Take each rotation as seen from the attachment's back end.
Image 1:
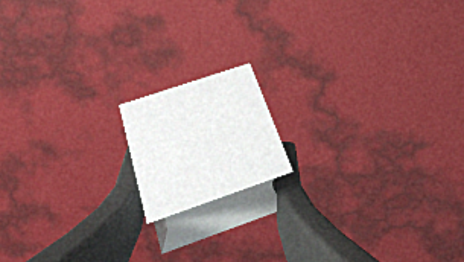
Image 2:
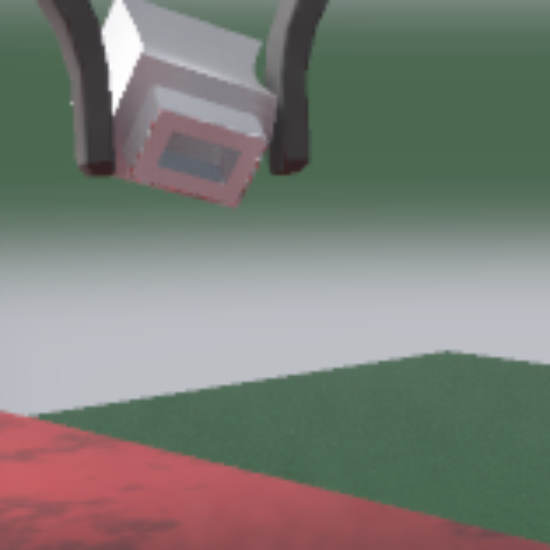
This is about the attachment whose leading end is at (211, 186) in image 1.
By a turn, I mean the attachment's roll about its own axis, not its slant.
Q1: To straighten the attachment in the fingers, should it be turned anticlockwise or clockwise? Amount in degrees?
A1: clockwise, 18.5°
